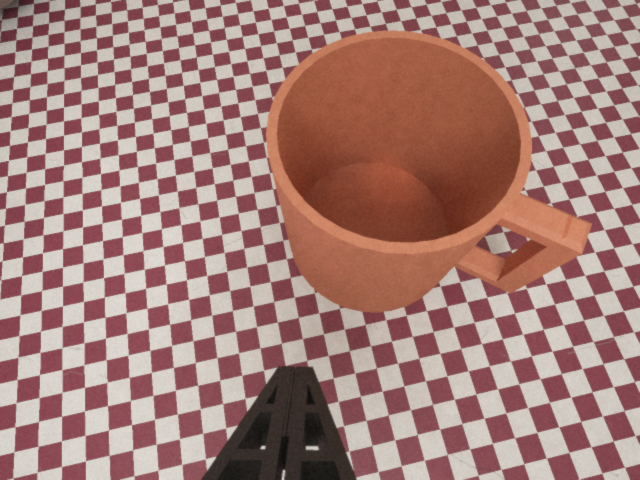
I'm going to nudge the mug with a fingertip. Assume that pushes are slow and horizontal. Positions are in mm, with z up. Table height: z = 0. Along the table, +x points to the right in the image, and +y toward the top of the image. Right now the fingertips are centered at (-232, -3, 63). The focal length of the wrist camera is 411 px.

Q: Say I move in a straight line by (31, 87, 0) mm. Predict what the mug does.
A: It slides, and turns clockwise by about 20° (seen from above).
